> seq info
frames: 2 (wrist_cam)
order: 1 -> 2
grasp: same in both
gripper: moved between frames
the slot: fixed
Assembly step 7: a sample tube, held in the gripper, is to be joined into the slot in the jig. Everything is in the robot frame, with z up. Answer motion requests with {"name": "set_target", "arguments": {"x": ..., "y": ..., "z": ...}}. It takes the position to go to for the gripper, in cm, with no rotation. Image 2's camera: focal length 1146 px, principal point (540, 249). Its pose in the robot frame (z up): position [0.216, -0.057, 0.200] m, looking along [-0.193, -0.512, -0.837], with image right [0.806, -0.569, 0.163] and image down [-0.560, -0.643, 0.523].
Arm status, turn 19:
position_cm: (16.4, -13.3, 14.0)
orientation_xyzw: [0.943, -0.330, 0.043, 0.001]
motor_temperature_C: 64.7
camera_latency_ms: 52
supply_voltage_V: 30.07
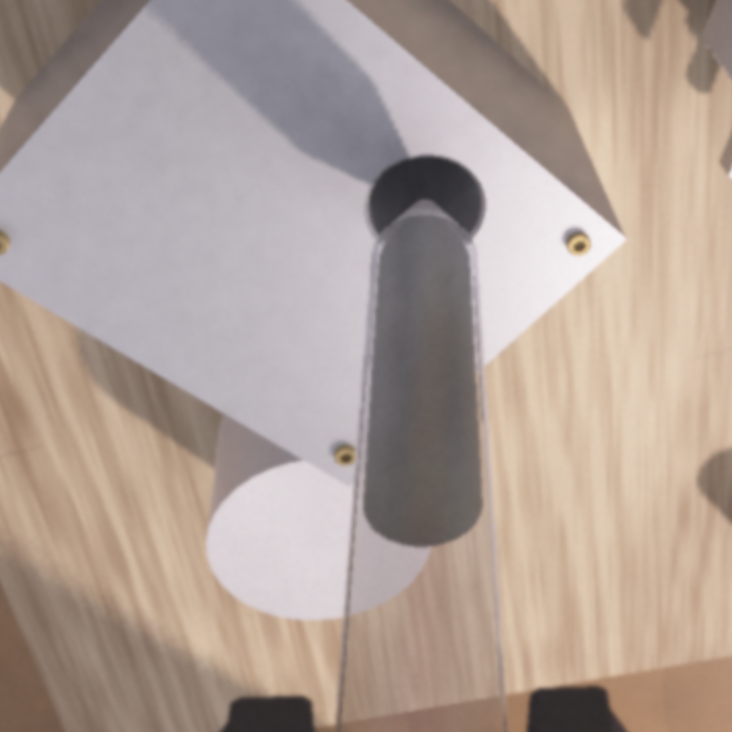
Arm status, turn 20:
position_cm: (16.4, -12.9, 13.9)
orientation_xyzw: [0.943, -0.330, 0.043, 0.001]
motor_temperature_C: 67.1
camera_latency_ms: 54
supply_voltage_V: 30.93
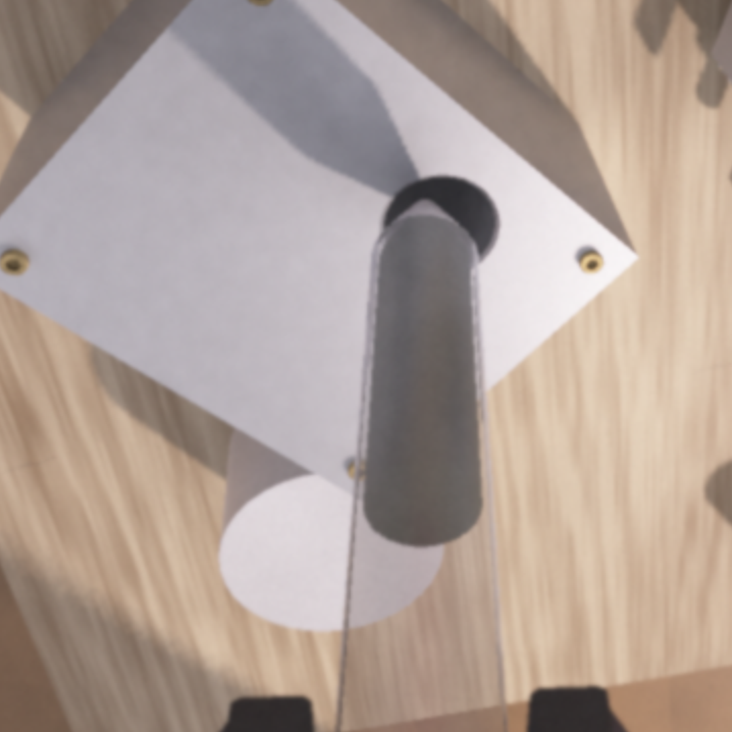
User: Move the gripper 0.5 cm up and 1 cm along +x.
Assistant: {"name": "set_target", "arguments": {"x": 17.4, "y": -12.9, "z": 14.4}}
